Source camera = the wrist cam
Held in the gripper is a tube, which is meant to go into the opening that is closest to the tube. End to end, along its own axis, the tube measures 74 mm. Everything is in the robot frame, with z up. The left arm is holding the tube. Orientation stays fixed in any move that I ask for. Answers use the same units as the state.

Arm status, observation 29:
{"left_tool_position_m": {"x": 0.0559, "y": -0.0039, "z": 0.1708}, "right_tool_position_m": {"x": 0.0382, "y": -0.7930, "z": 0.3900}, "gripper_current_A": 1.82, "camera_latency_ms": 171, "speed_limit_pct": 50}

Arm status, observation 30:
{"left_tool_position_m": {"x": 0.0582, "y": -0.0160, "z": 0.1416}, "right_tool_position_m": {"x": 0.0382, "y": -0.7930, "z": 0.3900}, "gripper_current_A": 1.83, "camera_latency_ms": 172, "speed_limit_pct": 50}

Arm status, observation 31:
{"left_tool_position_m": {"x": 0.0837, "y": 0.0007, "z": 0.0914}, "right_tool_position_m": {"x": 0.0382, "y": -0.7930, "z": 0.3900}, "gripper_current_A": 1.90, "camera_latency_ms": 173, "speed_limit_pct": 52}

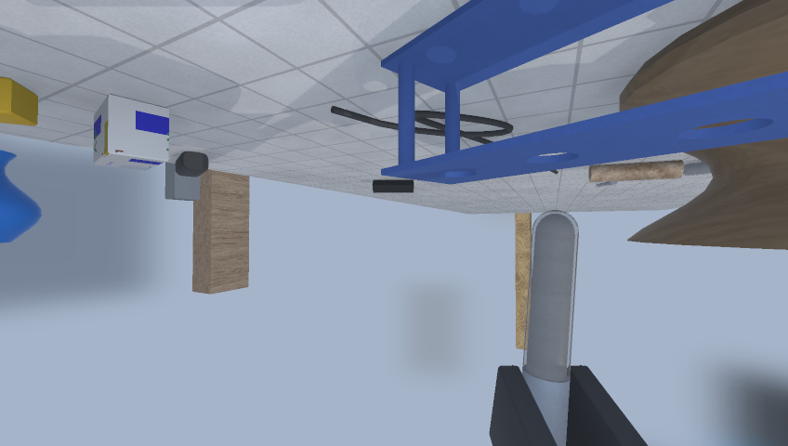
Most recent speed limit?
52%
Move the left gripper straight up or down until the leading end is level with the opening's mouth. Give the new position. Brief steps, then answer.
Now at {"x": 0.0837, "y": 0.0007, "z": 0.0914}
Move by {"x": 0.0000, "y": 0.0000, "z": -0.0120}
x: 0.0837 + 0.0000 = 0.0837
y: 0.0007 + 0.0000 = 0.0007
z: 0.0914 - 0.0120 = 0.0794
Final answer: {"x": 0.0837, "y": 0.0007, "z": 0.0794}
